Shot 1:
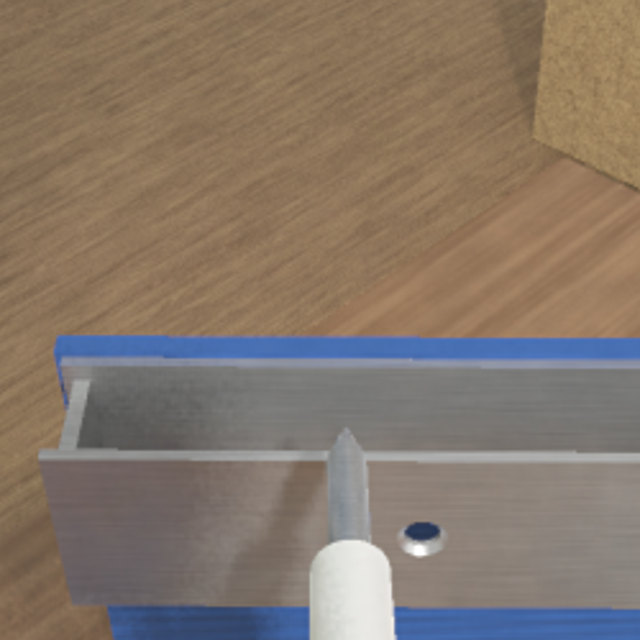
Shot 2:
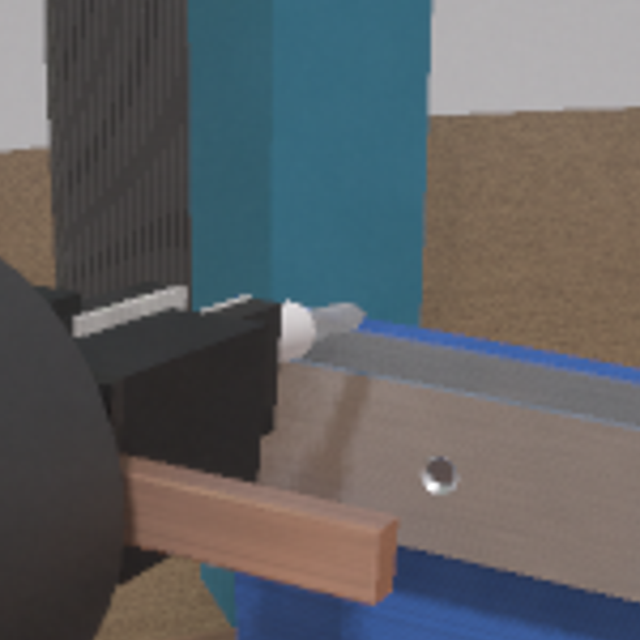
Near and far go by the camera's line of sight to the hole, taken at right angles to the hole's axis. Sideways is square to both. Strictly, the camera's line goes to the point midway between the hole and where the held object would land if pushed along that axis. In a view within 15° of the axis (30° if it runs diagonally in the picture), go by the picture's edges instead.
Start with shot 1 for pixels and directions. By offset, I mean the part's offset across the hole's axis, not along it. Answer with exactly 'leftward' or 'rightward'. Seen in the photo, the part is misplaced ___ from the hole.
leftward

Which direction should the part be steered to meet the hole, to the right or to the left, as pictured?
It should be steered to the right.

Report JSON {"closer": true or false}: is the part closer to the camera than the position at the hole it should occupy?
{"closer": true}

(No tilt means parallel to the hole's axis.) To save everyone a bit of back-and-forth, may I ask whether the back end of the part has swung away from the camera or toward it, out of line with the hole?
Toward

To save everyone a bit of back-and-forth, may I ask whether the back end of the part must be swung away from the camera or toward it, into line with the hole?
Away

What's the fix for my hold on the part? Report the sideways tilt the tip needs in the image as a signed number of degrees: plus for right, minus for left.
2°

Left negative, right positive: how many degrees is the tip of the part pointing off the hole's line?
-2°
